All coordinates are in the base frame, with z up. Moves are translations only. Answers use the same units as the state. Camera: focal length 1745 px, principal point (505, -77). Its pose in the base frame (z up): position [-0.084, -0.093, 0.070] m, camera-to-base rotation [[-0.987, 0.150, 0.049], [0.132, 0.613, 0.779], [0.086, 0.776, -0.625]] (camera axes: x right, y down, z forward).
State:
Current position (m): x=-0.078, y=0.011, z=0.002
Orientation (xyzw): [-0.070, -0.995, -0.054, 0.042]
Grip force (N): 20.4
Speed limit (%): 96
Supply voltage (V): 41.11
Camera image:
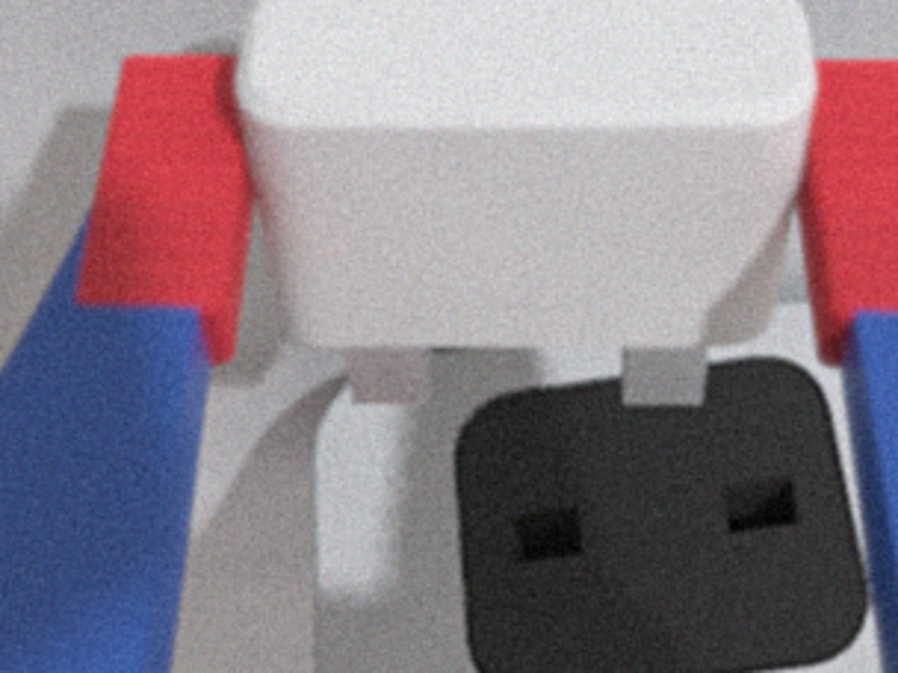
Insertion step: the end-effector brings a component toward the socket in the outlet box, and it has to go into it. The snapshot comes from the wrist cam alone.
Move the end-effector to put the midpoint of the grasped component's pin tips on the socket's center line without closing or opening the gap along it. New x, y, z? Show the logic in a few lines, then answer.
Now at x=-0.078, y=0.011, z=0.002
Move by x=-0.007, y=0.000, z=-0.002
x: -0.078 - 0.007 = -0.085
y: 0.011 + 0.000 = 0.011
z: 0.002 - 0.002 = 0.000
Answer: x=-0.085, y=0.011, z=0.000
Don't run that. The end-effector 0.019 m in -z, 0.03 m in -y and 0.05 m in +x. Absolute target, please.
x=-0.028, y=-0.019, z=-0.017
